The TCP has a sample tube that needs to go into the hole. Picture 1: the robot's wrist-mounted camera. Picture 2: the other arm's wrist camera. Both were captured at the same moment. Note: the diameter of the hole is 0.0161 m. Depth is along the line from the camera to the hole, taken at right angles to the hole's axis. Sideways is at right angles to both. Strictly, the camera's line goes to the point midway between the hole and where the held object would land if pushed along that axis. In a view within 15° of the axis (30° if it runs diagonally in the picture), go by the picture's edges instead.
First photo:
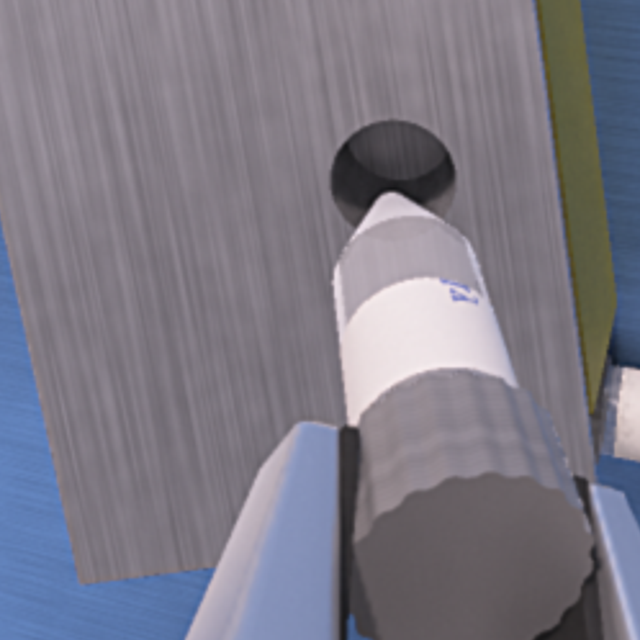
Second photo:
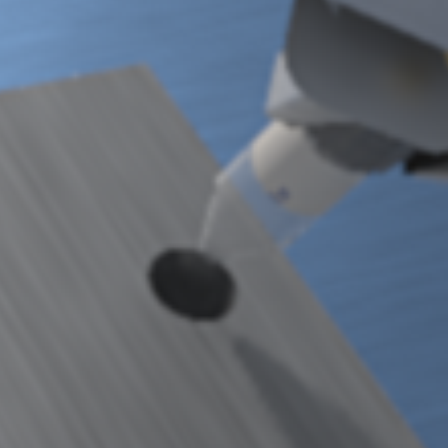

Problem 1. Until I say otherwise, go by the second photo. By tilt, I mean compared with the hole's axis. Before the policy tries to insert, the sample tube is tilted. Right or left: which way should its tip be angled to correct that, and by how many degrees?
Right, 14 degrees
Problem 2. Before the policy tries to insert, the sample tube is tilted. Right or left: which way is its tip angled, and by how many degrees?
Left, 14 degrees
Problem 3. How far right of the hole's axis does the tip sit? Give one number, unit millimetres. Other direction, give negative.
0
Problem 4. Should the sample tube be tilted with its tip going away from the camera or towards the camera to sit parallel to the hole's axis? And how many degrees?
towards, 1°
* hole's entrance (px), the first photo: (393, 181)
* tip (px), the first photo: (390, 207)
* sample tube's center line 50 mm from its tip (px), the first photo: (468, 563)
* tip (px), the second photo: (209, 251)
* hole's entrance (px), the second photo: (193, 284)
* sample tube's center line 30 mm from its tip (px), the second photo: (312, 155)
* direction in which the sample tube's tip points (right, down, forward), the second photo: [-0.50, 0.53, 0.69]
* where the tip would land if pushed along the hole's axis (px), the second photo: (193, 284)
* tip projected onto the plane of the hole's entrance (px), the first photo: (393, 181)
